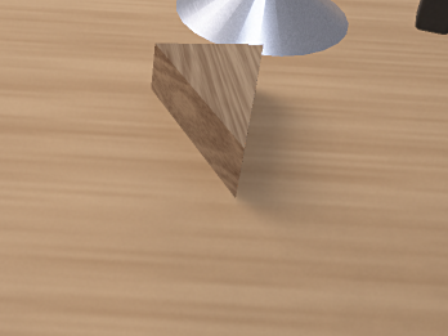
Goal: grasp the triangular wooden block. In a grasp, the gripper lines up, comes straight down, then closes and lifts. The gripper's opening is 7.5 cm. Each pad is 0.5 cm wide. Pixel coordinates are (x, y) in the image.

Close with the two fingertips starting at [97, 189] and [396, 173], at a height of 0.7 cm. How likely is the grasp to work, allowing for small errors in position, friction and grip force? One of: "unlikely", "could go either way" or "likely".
could go either way
